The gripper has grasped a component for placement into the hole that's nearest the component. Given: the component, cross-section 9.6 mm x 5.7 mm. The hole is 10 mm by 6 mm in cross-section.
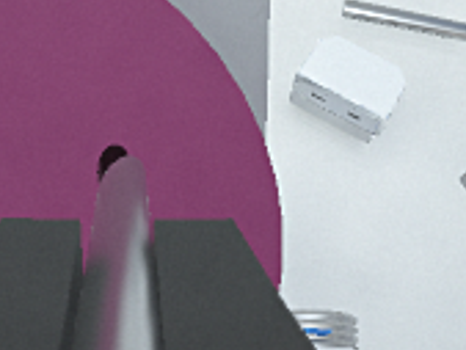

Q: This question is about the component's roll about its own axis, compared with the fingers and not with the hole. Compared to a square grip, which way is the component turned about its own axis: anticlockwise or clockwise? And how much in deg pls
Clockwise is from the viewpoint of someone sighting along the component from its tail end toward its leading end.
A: Clockwise, 21 degrees

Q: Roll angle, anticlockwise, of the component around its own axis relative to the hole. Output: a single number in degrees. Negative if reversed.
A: -21

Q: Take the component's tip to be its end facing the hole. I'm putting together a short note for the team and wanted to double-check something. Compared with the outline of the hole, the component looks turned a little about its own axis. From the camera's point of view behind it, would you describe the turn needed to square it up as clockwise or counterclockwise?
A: Counterclockwise

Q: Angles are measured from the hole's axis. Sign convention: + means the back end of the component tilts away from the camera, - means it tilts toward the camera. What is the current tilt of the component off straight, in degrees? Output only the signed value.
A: -3

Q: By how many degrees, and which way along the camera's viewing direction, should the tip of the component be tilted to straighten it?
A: 3° toward the camera

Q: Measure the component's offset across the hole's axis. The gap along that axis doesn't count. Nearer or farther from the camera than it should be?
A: nearer

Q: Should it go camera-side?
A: No.
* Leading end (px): (121, 191)
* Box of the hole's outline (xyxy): [97, 144, 132, 200]
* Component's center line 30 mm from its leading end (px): (116, 286)
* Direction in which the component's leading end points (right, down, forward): [0.00, -0.06, 1.00]
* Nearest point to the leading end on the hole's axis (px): (112, 237)
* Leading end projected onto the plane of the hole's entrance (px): (121, 136)
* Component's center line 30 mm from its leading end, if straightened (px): (120, 301)
